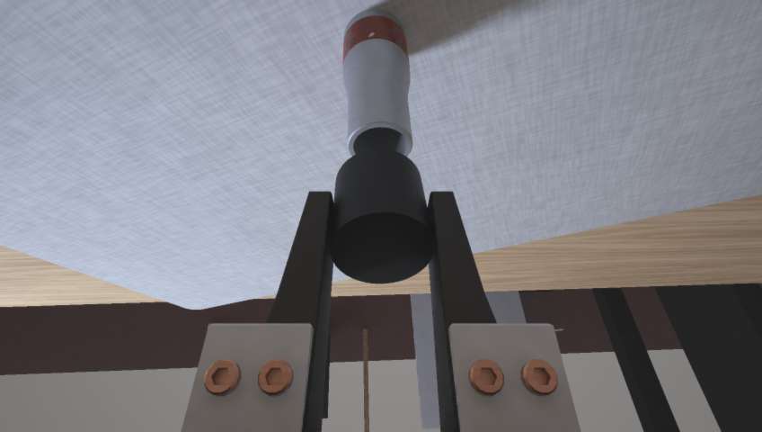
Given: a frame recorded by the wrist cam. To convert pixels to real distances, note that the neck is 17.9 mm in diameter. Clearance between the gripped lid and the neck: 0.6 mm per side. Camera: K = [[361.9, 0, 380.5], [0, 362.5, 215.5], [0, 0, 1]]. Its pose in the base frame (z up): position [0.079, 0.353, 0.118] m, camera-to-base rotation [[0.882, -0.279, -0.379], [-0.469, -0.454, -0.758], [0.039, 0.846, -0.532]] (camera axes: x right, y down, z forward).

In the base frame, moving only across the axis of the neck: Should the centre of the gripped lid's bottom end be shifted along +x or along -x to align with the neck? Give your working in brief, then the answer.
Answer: Move right ≈ 0.9 mm, along [0.90, -0.44, 0.00]
Move to the far side ≈ -0.1 mm, along [-0.44, -0.90, 0.00]
x: 0.9 × 0.9 + -0.1 × -0.44 = 0.9 mm
Final answer: +x
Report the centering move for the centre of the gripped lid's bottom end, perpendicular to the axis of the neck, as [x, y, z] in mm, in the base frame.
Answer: [0.9, -0.3, 0.0]
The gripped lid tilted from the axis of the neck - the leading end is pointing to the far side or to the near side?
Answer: Far side
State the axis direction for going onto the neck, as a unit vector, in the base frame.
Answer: [0.00, 0.00, -1.00]
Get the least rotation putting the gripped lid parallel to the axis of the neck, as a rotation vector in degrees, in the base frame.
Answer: [14, -8, 0]
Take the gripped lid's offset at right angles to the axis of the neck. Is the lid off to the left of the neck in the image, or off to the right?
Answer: It's off to the left.
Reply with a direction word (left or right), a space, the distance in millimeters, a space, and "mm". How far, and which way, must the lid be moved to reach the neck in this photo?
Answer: right 0.9 mm
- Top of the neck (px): [380, 146]
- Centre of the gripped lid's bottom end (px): [378, 185]
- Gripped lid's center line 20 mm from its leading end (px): [382, 242]
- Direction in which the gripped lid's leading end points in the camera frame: [-0.04, -0.67, 0.74]
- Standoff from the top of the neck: 12.9 mm
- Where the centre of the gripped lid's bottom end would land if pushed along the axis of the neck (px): [376, 147]
